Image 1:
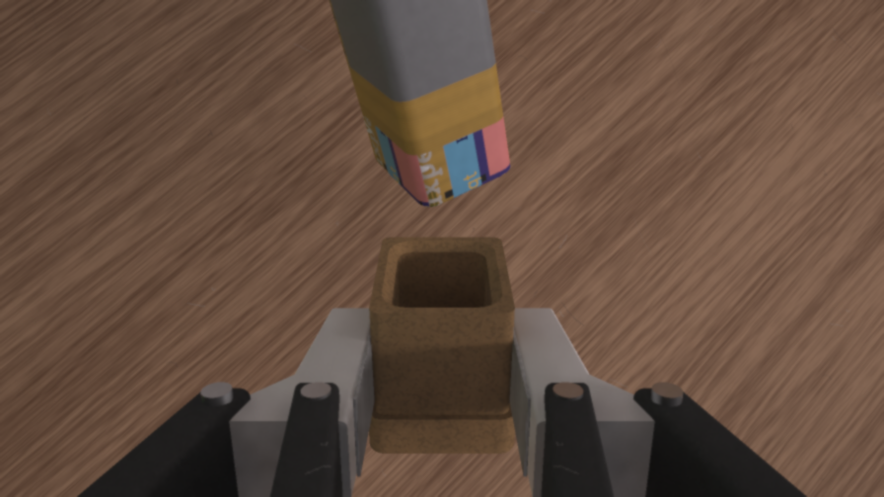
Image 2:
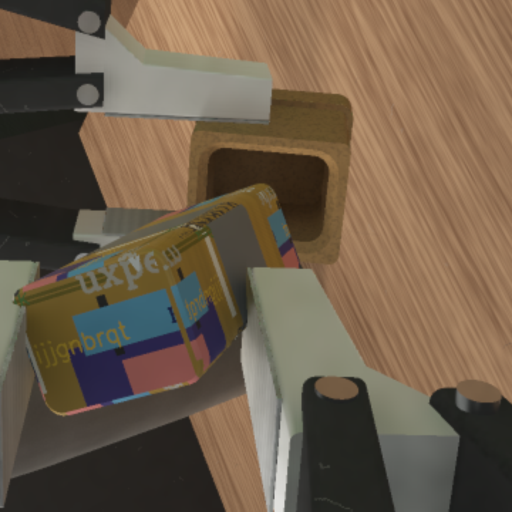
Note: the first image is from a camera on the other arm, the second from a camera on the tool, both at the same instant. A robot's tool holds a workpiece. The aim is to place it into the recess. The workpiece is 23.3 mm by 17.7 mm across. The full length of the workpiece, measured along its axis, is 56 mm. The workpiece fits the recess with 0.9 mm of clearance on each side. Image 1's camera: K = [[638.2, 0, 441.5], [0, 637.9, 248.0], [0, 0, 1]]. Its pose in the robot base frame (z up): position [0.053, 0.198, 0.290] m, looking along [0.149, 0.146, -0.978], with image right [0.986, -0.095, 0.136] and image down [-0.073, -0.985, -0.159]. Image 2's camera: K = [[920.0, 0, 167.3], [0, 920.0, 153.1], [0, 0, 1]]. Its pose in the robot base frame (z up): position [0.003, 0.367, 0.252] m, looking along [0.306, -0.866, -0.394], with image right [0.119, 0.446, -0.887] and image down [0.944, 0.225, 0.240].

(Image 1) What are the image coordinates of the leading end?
[440, 164]

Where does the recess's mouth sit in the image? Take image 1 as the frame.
[441, 270]

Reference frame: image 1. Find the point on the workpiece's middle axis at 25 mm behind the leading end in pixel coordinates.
[410, 28]

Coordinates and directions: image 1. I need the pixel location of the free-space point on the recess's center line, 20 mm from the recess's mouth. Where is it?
[441, 178]

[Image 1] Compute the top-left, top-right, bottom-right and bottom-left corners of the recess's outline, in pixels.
[398, 244], [485, 244], [493, 302], [390, 302]

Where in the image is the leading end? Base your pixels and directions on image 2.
[229, 243]

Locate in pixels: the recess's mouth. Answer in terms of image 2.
[265, 198]

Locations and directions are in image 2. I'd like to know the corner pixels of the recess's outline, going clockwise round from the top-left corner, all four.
[208, 149], [331, 160], [321, 247], [202, 235]

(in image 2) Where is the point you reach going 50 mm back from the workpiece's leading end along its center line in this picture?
[121, 321]

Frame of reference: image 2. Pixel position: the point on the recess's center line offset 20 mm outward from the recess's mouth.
[260, 238]

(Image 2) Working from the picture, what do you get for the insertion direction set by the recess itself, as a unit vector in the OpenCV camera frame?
[0.14, -0.32, 0.94]

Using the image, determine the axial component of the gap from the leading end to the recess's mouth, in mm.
24.6 mm

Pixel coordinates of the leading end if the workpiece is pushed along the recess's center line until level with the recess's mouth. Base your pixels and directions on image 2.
[238, 194]

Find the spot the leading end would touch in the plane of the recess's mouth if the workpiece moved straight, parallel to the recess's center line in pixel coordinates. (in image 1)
[440, 284]

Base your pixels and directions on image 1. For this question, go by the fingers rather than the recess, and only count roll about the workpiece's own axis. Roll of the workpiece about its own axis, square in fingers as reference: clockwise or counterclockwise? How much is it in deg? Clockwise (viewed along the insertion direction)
Counterclockwise, 22.9 deg

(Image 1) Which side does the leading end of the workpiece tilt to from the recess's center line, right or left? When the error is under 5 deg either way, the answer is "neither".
Right

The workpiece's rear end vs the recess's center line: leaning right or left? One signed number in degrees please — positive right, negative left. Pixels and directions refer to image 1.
-10.7

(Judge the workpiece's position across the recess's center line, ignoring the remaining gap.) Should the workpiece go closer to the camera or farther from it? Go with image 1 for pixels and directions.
Farther

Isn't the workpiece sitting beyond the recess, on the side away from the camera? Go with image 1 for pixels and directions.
No

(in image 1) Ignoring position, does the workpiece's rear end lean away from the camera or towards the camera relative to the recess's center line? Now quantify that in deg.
Towards, 12.9 deg

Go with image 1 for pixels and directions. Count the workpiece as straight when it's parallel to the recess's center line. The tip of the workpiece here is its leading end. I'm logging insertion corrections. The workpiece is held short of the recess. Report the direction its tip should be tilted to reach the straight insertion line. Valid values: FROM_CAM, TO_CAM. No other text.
TO_CAM

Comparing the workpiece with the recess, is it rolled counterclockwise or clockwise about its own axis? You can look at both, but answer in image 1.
Counterclockwise

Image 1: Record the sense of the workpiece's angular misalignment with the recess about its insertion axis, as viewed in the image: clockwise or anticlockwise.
anticlockwise
